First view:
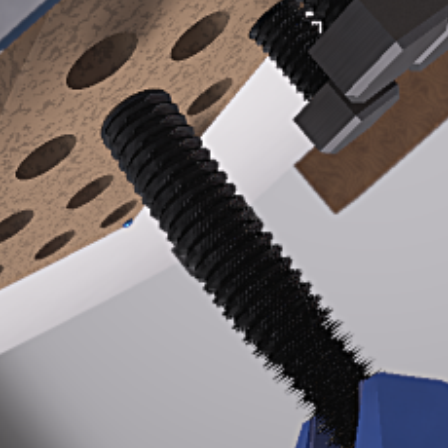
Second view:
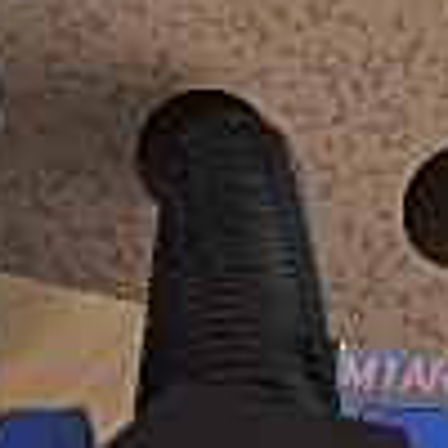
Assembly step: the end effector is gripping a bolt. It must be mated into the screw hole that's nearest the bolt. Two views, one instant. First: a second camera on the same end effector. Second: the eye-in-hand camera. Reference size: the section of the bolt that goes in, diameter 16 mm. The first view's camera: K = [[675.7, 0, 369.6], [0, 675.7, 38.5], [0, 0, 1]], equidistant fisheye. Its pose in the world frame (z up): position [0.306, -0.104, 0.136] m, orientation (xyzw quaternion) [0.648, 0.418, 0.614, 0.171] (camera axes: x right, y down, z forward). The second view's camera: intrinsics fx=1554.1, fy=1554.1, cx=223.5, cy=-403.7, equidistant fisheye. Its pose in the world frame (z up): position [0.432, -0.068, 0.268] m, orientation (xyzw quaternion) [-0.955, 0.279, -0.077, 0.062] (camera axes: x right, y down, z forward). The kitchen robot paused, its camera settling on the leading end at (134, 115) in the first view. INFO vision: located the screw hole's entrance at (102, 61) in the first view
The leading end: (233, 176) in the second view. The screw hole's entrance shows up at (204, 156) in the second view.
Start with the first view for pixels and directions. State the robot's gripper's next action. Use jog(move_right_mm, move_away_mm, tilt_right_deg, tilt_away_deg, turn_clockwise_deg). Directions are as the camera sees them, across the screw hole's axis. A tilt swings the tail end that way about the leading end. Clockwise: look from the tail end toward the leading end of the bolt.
jog(1.1, -1.7, 2, 9, 0)
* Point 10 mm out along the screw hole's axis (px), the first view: (130, 101)
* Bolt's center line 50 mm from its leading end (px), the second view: (237, 362)
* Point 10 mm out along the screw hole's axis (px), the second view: (213, 172)
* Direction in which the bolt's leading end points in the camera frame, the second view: [0.00, 0.05, 1.00]
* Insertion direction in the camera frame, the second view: [-0.11, 0.16, 0.98]
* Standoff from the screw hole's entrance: 11.9 mm
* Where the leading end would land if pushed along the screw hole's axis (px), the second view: (221, 156)
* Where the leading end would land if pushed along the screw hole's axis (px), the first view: (100, 67)
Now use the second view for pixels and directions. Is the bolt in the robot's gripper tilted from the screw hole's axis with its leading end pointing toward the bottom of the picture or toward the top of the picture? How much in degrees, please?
Up, 6°
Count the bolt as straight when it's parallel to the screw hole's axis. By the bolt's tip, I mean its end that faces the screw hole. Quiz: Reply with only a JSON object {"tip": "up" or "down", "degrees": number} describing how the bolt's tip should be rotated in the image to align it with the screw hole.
{"tip": "down", "degrees": 6}
